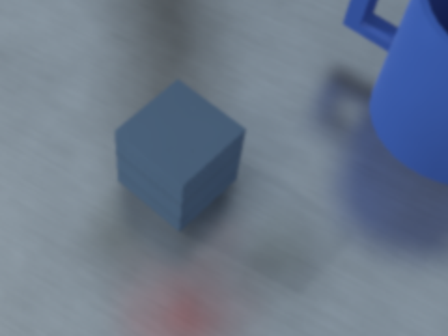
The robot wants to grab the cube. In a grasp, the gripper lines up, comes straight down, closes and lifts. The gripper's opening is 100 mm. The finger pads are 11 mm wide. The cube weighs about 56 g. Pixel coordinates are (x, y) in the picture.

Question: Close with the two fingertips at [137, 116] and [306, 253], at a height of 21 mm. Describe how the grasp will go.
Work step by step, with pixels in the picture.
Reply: Way in: clear.
The fingers overlap it by 19 mm from their tips.
Width at the pads: 39 mm
Once gripped, the pads press on it head-on.
Weight: about 56 g
Center of mass: [178, 156], 2 mm horizontally from the middle of where it's gripped
The pads can hold that.
Answer: It's held firmly, and lifts cleanly.
